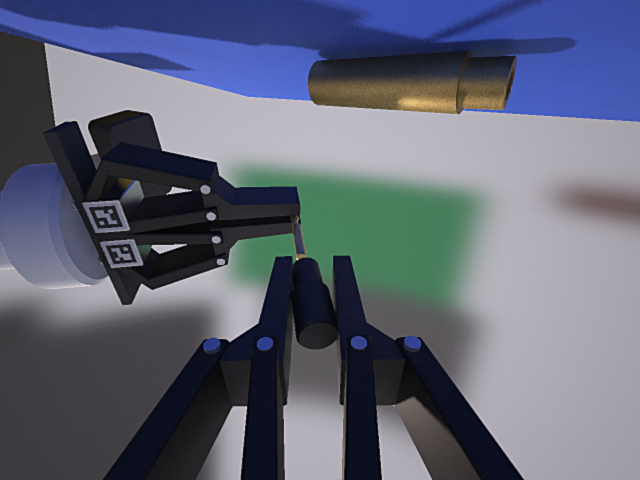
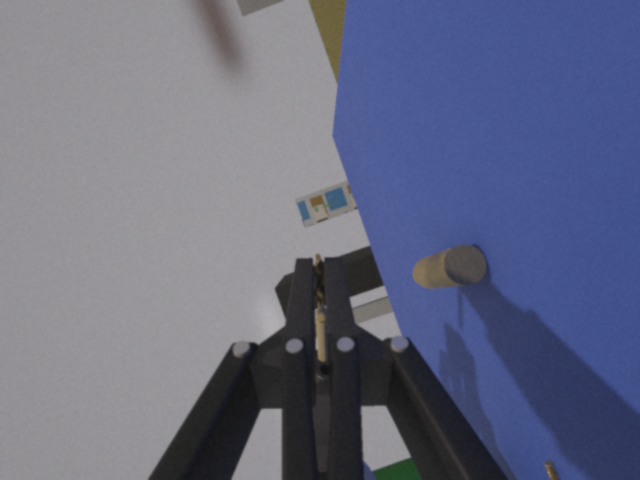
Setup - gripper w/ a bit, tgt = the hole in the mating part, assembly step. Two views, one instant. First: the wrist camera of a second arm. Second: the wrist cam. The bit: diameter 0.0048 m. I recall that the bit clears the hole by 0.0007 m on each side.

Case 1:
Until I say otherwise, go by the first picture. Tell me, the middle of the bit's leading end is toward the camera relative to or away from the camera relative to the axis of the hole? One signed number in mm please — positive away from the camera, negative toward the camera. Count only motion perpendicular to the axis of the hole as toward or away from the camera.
1.2

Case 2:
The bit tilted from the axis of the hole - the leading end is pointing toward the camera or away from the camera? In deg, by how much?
0°

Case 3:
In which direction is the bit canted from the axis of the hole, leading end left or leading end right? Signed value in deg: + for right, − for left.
-1
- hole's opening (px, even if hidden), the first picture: [305, 267]
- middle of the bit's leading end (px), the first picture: [301, 257]
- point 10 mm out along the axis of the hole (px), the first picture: [302, 254]
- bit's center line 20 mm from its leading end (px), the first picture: [297, 234]
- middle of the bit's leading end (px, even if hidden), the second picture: [323, 357]
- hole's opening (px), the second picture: [326, 368]
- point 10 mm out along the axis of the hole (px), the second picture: [325, 356]
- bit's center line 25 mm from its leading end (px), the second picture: [321, 322]
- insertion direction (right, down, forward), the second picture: [0.05, 0.83, 0.55]
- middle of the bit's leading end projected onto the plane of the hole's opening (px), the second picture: [324, 369]
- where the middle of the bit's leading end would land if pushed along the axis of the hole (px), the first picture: [304, 270]

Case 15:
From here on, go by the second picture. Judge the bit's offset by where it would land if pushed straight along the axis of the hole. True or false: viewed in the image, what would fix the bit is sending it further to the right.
True

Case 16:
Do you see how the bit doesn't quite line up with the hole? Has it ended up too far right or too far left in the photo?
It's ended up too far left.
